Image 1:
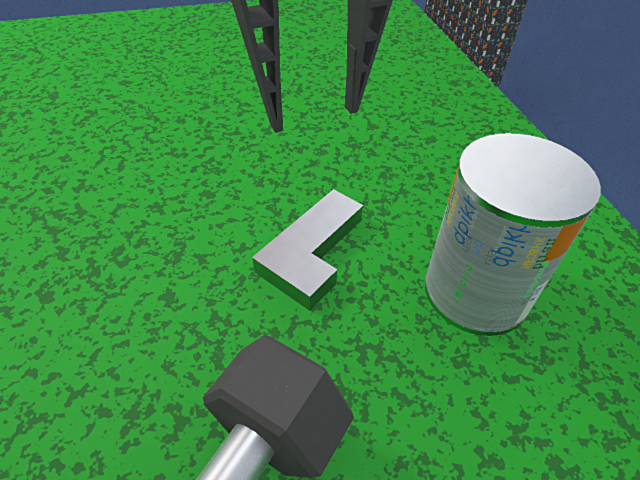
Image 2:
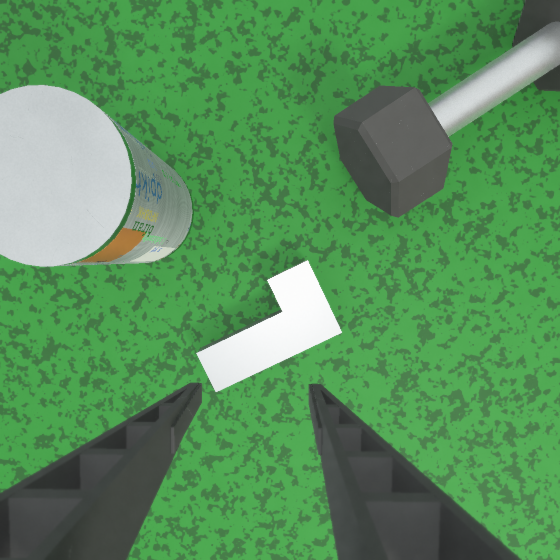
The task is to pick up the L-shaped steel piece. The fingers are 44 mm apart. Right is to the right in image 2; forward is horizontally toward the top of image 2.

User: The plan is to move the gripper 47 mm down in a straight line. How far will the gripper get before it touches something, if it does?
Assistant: All the way
